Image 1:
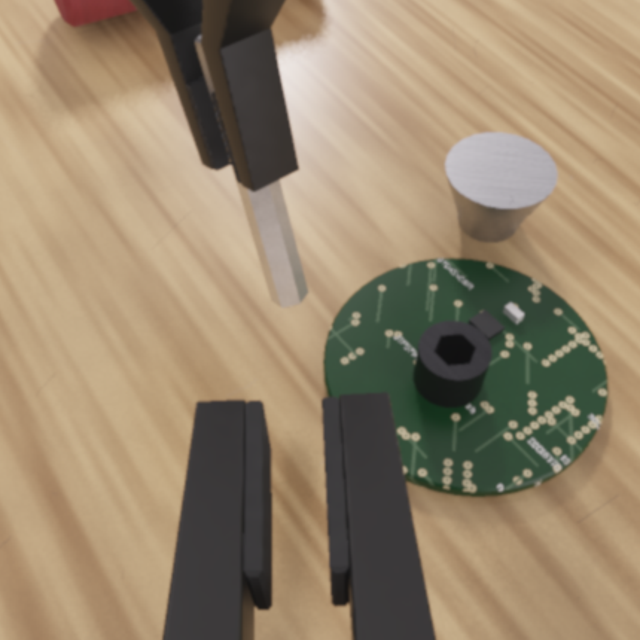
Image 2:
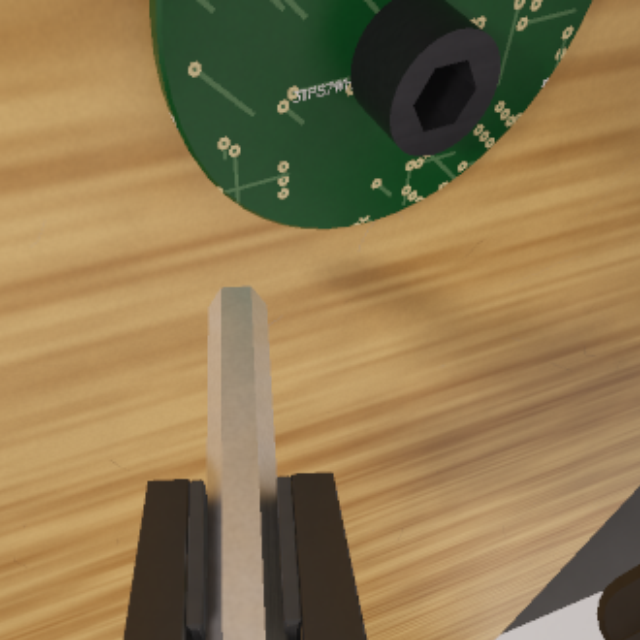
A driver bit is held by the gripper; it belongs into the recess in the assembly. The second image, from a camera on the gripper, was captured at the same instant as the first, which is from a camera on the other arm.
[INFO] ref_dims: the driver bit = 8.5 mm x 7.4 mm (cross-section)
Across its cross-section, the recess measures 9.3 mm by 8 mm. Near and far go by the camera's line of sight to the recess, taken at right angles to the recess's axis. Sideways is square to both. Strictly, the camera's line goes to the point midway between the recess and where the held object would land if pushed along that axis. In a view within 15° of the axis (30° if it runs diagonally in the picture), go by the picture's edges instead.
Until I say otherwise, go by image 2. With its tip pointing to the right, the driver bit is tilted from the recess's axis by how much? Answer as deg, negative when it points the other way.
17

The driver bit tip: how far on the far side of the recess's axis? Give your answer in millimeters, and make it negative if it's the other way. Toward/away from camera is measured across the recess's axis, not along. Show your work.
Image 2: tip at (237, 303), recess at (445, 97)
Image 1: tip at (290, 298), recess at (455, 349)
Let g be the gap along the axis, d the offset away from image 2's camera, and s the offset to the right in image 2
s ≈ -37.6 mm
In image 2 it looks -4.9 mm out along the axis: 0.71 g + 0.68 d + 0.19 s = -4.9
In image 1 it looks 2.4 mm out along the axis: 0.6 g - 0.8 d - 0.04 s = 2.4
Solving: g = 2.5 mm, d = 0.7 mm
=> 0.7

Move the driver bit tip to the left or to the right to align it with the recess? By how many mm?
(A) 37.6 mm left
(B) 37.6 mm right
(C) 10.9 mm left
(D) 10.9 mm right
B

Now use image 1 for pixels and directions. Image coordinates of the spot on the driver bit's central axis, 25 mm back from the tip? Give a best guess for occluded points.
(262, 196)

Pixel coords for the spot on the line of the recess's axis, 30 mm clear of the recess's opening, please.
(479, 253)

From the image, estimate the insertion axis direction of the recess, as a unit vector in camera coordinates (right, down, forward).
[0.00, 0.55, 0.84]

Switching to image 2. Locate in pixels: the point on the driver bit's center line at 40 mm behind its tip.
(243, 556)

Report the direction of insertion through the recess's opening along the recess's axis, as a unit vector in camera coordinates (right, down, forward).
[-0.38, -0.77, 0.51]

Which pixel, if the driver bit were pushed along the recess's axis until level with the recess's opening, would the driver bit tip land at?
(231, 293)

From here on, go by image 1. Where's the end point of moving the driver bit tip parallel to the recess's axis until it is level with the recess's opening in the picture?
(290, 305)

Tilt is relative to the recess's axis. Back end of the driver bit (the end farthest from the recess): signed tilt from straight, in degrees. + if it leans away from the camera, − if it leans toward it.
15°

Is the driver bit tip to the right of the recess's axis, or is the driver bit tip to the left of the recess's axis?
left

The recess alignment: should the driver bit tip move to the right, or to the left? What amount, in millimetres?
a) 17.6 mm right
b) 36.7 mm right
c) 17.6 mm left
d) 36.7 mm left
b
